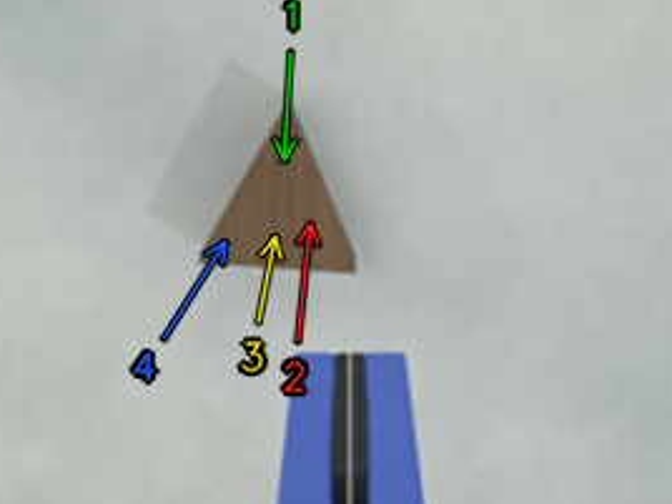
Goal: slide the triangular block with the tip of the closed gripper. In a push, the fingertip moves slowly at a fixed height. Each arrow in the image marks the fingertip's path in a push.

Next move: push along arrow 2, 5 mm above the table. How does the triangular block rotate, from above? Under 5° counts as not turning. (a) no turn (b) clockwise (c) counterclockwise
c
